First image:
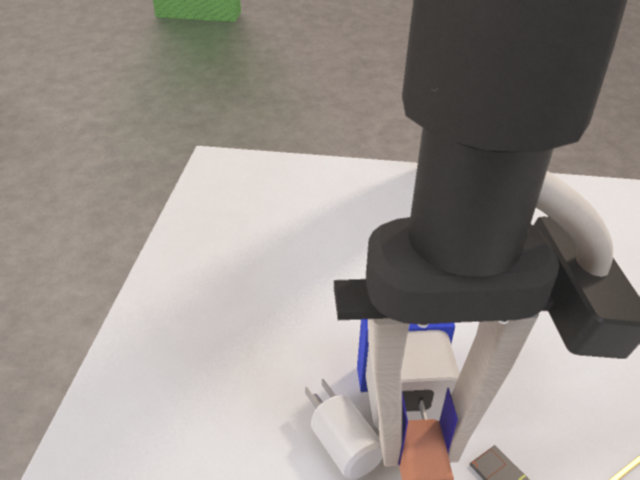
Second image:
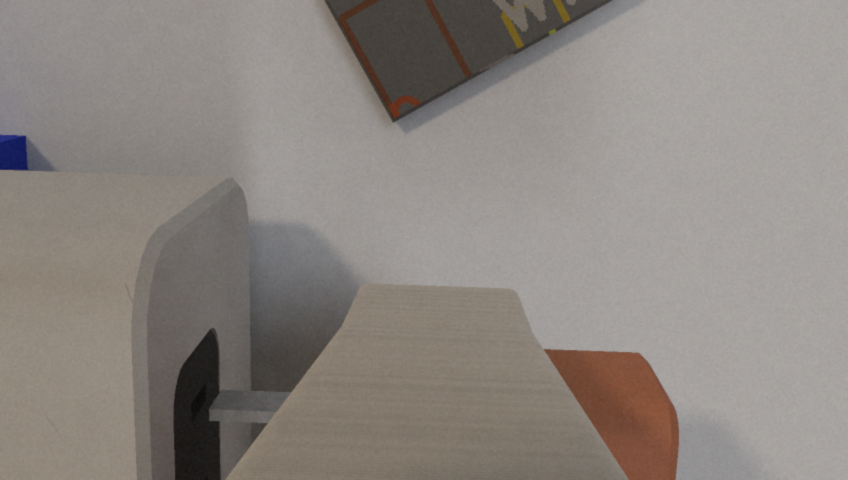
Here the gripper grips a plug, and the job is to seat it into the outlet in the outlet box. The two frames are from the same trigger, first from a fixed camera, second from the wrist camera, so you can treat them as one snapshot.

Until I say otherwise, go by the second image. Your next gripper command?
It's lined up and straight, so slide it straight in.

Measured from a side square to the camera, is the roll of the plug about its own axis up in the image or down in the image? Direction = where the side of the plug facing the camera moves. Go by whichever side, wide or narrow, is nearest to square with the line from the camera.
Down
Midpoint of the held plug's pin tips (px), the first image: (410, 403)
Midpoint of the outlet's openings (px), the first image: (410, 401)
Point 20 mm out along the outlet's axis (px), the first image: (416, 430)
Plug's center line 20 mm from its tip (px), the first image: (417, 432)
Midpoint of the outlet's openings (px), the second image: (200, 449)
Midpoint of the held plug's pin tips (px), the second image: (213, 452)
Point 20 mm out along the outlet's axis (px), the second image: (359, 455)
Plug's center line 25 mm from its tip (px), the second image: (412, 459)
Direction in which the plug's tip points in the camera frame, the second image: [-1.00, -0.03, 0.02]
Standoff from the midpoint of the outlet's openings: 1.7 mm
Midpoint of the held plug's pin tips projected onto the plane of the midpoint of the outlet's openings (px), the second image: (200, 451)
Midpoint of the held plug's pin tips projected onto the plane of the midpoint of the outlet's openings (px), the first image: (410, 401)
